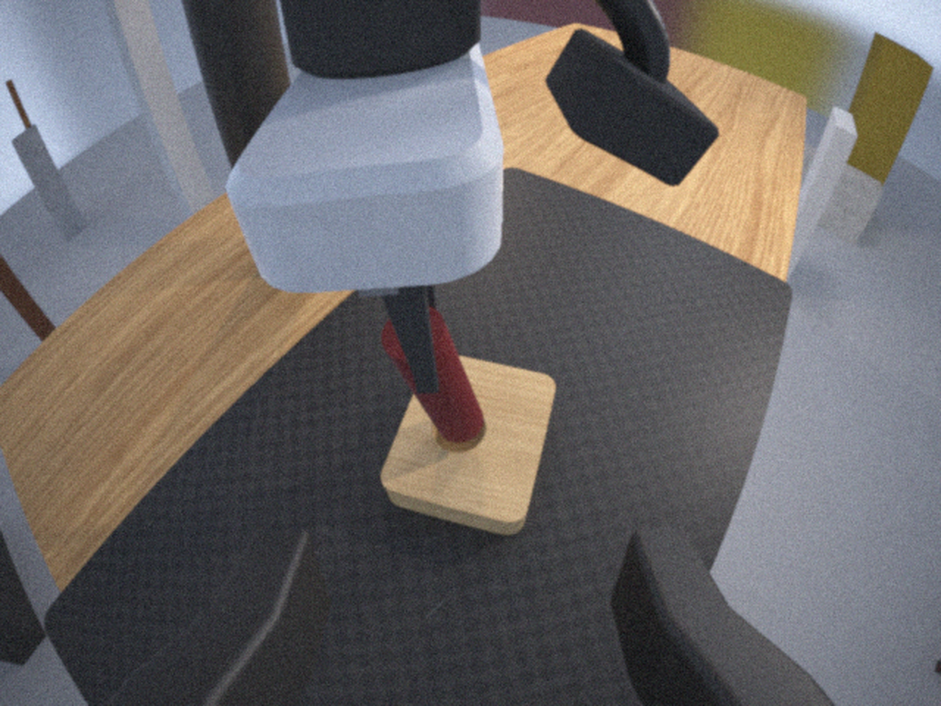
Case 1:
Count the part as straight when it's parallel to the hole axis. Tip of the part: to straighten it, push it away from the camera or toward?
Toward
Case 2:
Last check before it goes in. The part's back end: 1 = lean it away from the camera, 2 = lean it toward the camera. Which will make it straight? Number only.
1
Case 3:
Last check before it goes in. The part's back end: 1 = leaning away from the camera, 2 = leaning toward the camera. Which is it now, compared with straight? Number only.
2
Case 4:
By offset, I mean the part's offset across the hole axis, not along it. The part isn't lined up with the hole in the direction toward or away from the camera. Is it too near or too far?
Too near
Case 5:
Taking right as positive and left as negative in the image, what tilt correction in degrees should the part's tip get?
-11°
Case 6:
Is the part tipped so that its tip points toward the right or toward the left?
Its tip points toward the right.
